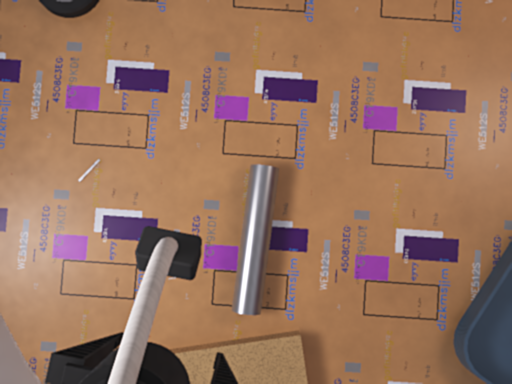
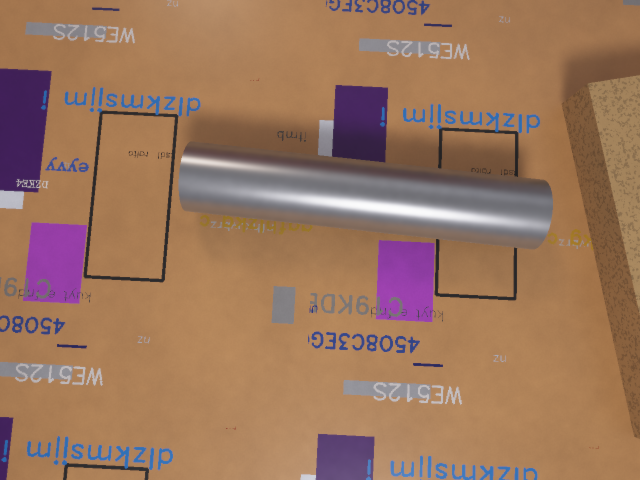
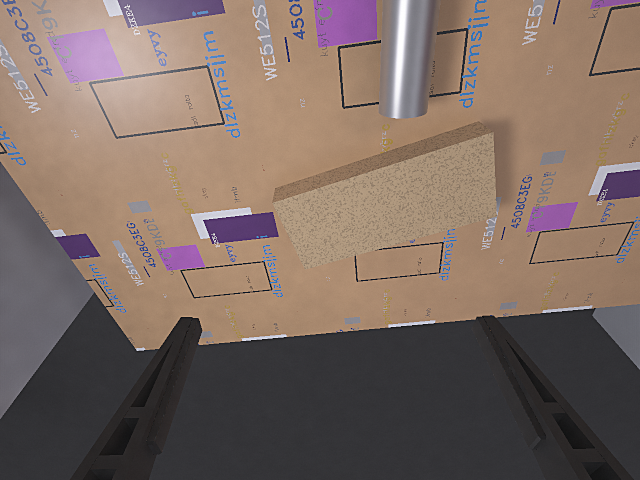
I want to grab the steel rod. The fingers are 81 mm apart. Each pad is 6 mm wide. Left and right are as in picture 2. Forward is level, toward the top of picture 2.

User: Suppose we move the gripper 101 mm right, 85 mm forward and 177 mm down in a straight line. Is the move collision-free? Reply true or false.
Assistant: true
